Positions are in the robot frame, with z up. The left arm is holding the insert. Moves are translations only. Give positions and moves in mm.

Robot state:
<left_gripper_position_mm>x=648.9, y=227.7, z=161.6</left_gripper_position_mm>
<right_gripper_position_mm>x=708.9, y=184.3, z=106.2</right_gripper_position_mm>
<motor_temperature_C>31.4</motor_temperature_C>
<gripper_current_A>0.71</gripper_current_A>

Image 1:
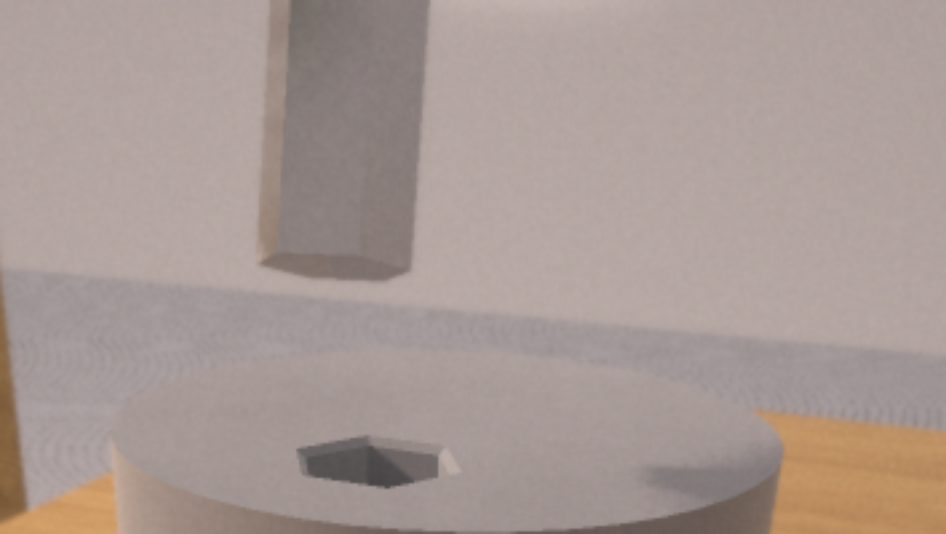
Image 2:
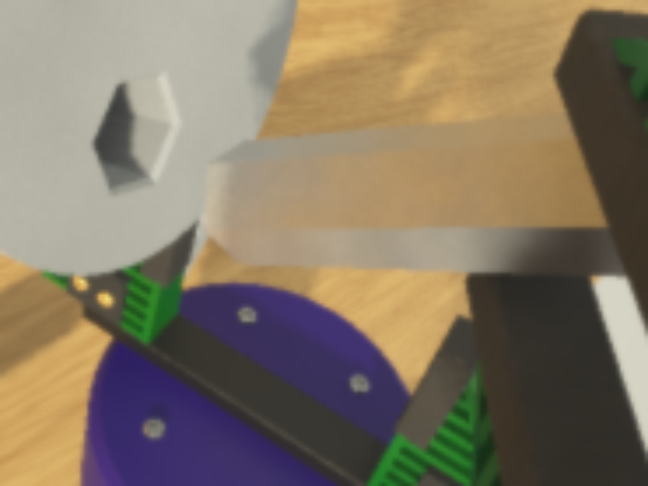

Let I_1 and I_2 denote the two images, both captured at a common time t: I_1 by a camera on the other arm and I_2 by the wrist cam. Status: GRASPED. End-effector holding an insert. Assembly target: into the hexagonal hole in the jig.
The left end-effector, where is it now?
x=648.9, y=227.7, z=161.6
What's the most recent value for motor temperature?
31.4 C
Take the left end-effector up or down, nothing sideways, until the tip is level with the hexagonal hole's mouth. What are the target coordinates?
x=648.9, y=227.7, z=140.9
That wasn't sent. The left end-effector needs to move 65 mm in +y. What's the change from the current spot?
x=0.0, y=65.0, z=0.0
